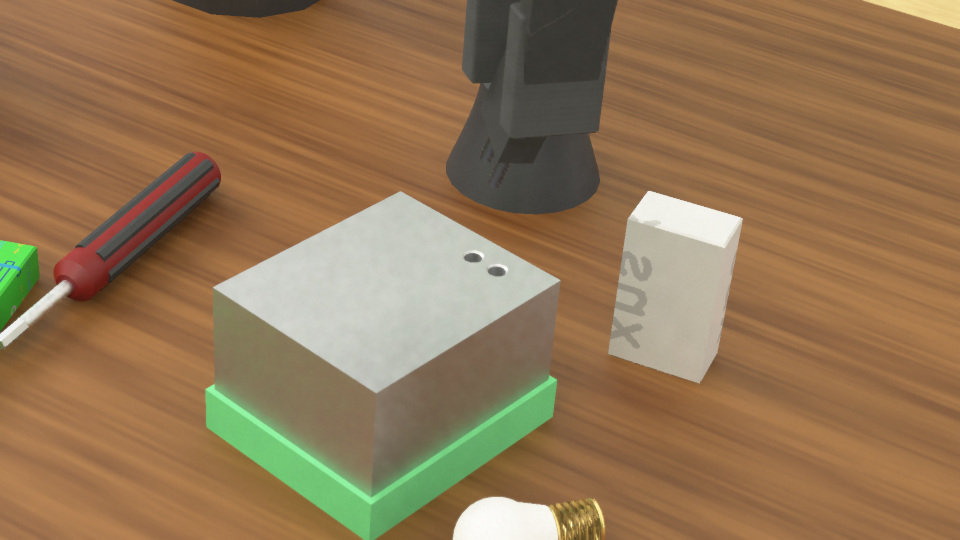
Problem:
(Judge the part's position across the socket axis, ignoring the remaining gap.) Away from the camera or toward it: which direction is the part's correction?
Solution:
Away from the camera.
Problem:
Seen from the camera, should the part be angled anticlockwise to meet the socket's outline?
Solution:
Yes
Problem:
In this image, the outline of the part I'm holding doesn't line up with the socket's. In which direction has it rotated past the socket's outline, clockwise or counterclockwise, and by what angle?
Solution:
Clockwise, 30.9°.
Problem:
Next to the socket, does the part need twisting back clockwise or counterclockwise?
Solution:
counterclockwise
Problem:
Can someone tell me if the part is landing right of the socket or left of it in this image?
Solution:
It's landing left of it.
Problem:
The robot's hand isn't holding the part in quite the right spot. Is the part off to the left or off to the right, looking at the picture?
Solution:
It's off to the left.
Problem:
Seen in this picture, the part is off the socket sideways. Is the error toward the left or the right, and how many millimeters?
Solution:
Toward the left, 0.9 mm
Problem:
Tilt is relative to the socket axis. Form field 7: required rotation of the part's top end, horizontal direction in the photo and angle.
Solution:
Left, 14.3°
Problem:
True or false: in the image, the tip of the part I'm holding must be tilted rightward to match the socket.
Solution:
True
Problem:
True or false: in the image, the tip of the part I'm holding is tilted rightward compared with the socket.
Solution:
False
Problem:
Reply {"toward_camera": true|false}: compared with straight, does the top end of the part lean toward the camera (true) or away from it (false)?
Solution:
{"toward_camera": true}
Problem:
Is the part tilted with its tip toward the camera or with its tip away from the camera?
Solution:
It's tilted 14.9° with its tip away from the camera.
